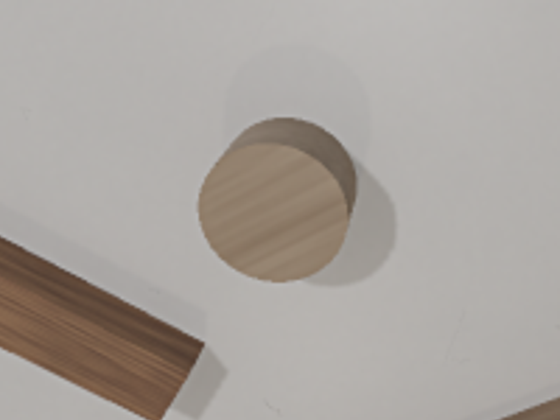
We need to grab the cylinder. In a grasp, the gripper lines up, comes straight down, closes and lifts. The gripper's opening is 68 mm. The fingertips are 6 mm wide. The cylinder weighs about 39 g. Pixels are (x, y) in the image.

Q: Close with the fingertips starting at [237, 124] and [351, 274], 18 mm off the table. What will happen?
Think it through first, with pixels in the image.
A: Way in: clear.
The fingers overlap it by 14 mm from their tips.
Width at the pads: 50 mm
Once gripped, the pads press on it head-on.
Weight: about 39 g
Center of mass: [281, 198], 4 mm horizontally from the middle of where it's gripped
The pads can hold that.
Answer: It's held firmly, and lifts cleanly.
